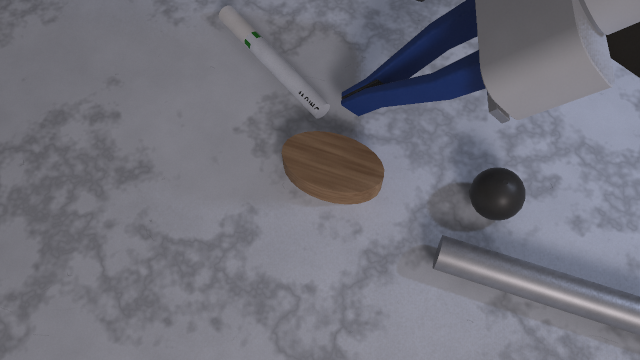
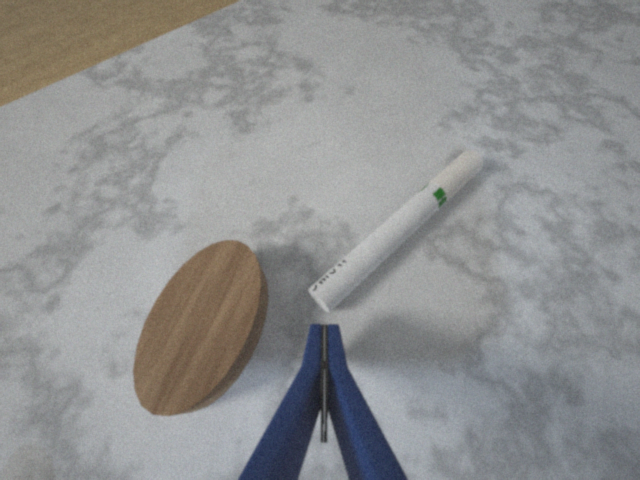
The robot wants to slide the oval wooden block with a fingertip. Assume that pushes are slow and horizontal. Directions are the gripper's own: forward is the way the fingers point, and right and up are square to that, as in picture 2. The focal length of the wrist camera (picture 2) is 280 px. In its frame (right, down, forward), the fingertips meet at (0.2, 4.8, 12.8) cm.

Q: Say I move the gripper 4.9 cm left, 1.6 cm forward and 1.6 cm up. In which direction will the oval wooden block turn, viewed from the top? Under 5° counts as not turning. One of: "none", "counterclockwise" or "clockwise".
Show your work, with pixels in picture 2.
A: The push goes from (324, 344) to (226, 295).
In picture 2, it goes mostly left.
The center of mass is at (209, 320).
The push's line passes above the center of mass.
Pushing left, above the center of mass, turns it counterclockwise.
Answer: counterclockwise

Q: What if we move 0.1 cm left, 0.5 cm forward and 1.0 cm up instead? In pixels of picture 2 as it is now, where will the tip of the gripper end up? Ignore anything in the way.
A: (322, 319)

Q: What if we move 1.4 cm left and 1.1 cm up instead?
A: (293, 323)

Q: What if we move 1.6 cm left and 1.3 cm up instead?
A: (288, 320)
